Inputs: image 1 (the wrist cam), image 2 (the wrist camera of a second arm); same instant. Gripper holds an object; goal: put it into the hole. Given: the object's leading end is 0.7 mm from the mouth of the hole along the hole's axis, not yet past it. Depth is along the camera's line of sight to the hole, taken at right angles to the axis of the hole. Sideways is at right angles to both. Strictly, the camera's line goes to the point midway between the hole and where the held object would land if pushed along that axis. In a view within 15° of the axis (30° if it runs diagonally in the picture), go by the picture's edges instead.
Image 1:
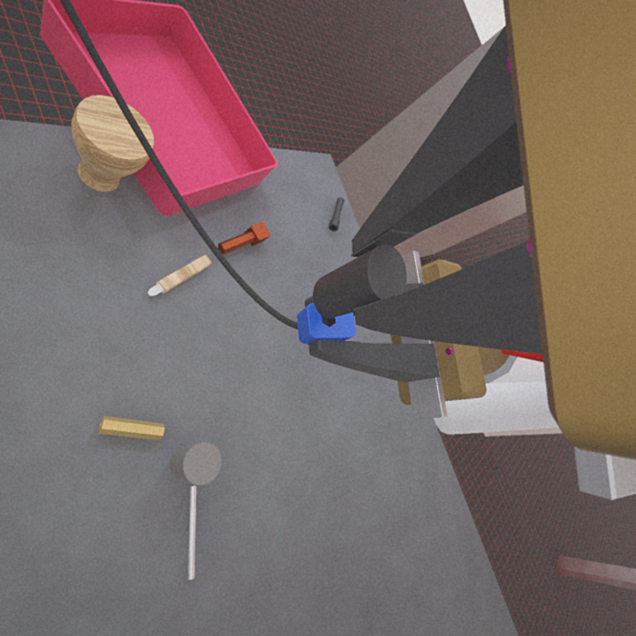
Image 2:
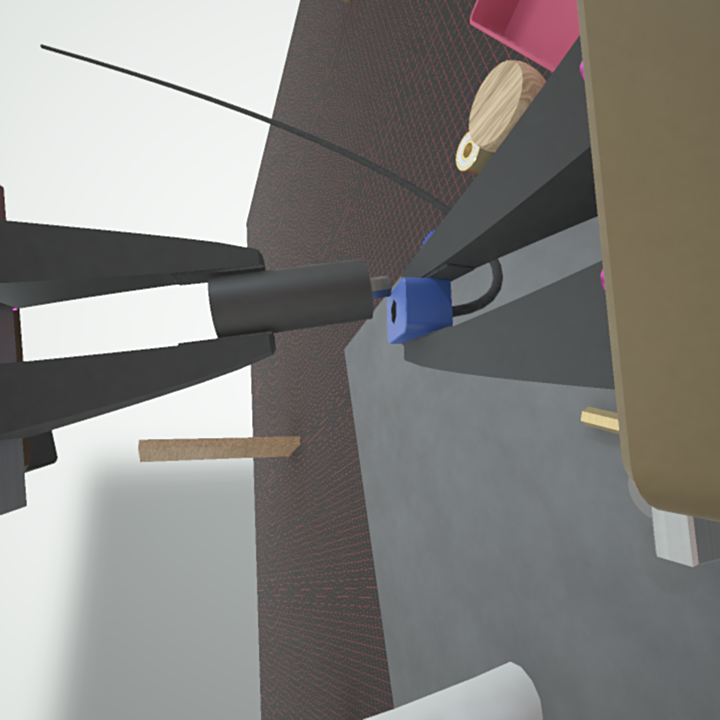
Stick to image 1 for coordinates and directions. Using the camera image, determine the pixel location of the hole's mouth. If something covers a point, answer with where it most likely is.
(328, 318)
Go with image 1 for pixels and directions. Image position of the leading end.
(322, 299)
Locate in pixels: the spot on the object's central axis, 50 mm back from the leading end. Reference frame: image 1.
(369, 280)
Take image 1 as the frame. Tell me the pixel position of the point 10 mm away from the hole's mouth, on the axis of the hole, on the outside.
(337, 313)
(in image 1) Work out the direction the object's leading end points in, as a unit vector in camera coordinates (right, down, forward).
[-0.39, 0.12, 0.91]
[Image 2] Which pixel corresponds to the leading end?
(389, 285)
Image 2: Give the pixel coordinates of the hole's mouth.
(393, 311)
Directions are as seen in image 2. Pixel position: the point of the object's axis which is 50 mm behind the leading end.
(254, 304)
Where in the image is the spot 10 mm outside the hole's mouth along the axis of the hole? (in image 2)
(366, 311)
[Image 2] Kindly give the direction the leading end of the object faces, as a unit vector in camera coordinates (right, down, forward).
[0.98, -0.16, 0.14]
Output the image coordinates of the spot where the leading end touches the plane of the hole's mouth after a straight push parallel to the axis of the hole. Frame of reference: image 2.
(391, 285)
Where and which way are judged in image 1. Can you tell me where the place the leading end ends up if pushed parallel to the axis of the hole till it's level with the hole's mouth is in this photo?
(321, 299)
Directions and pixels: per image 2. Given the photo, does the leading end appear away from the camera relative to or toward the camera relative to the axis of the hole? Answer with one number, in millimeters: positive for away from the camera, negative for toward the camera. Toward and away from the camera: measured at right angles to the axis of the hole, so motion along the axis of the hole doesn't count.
+5.9
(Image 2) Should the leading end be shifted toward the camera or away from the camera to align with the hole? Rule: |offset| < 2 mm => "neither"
toward
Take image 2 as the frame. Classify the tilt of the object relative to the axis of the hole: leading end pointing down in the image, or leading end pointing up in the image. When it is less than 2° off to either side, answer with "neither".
up
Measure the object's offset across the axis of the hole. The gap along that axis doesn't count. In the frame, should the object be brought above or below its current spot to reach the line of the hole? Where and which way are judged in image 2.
Below
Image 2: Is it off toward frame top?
Yes
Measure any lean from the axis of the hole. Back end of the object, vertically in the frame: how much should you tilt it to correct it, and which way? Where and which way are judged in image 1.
6°, up
